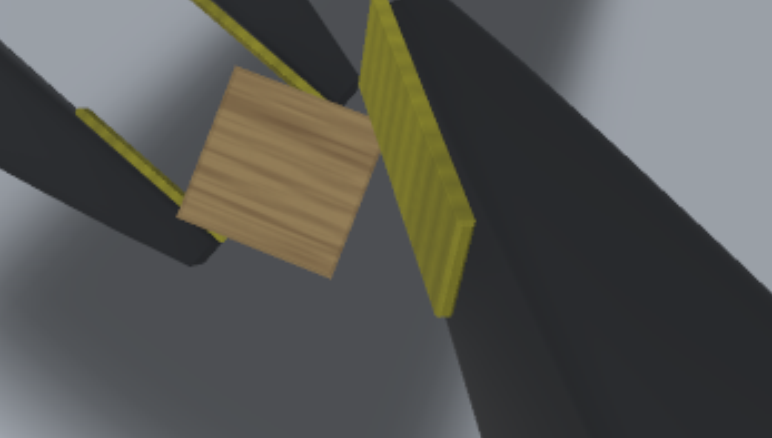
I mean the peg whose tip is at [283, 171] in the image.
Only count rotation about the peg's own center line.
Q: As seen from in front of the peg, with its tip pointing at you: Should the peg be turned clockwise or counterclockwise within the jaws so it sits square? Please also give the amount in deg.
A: Clockwise, 20°
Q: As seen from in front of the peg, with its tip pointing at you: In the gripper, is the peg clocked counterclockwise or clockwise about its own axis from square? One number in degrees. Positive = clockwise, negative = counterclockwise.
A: -20
